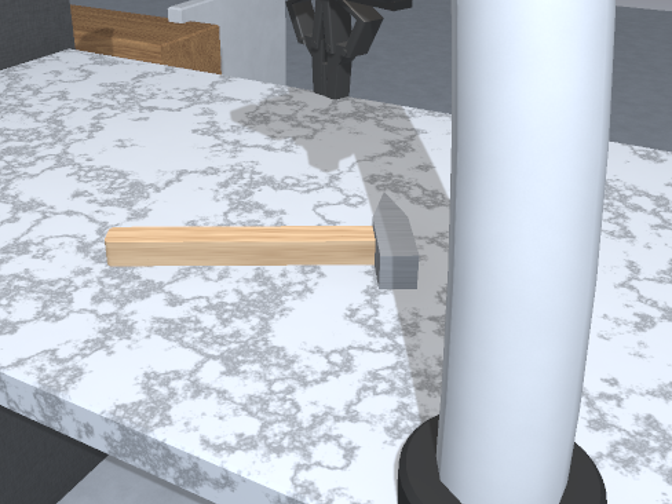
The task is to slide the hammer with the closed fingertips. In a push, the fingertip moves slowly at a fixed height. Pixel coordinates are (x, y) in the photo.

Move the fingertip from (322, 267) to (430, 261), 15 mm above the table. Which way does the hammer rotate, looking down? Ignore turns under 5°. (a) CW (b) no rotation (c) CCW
c
